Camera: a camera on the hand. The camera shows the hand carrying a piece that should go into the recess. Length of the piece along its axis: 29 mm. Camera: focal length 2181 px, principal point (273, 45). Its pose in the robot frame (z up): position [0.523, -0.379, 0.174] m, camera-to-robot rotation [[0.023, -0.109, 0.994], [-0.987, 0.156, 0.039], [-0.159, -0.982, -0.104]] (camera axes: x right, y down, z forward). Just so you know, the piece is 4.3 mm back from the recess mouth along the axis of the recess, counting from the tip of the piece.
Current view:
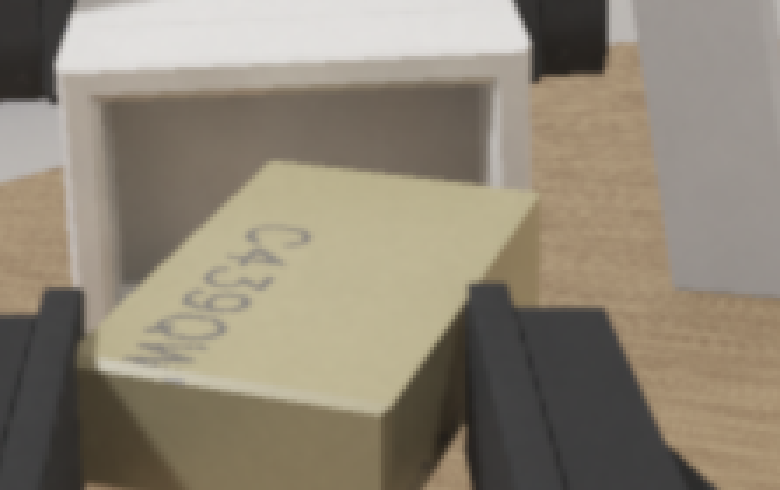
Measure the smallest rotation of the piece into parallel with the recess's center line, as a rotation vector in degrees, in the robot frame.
[-4, -1, 21]
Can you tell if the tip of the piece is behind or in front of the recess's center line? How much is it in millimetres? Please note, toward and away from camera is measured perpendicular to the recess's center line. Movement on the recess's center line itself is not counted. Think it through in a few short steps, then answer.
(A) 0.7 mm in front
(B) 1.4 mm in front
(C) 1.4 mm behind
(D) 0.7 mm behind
Tip at (405, 229), recess at (299, 204)
Gap along the axis ≈ 4.3 mm
Pushed straight in, it lands at (401, 204)
Its miss has a component of 11.1 px away from the viewer
Scale that way ≈ 15.33 px/mm
Offset = 11.1 / 15.33 = 0.7 mm
So: D
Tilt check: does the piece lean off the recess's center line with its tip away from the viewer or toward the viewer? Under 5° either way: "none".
none
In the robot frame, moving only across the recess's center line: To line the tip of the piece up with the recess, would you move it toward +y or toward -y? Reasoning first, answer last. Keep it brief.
Move to the right ≈ -6.2 mm, along [0.01, -1.00, -0.05]
Move away from the viewer ≈ -0.7 mm, along [0.17, 0.05, -0.99]
y: -6.2 × -1.0 + -0.7 × 0.05 = 6.2 mm
So: +y
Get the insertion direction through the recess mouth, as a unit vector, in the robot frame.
[0.99, 0.00, 0.17]
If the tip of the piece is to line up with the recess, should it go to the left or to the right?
Left
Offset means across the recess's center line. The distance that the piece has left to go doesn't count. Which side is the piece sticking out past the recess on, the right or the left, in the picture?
right
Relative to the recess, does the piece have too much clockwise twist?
Yes.
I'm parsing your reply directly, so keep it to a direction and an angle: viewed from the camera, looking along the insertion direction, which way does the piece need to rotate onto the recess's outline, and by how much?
counterclockwise 2°
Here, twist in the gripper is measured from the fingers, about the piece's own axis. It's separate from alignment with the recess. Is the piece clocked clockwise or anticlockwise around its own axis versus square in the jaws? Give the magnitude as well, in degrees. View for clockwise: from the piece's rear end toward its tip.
0°
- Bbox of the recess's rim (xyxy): [99, 86, 494, 320]
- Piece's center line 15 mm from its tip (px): (320, 332)
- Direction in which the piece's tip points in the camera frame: [0.36, -0.29, 0.89]
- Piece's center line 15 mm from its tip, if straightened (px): (423, 328)
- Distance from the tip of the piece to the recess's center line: 6.2 mm
